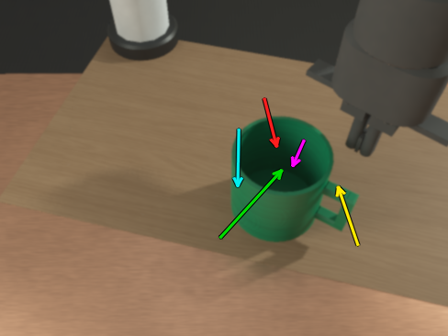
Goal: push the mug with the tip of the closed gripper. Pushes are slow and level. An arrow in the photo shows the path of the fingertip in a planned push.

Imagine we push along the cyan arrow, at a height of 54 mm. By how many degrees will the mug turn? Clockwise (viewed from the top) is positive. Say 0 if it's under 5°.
-45
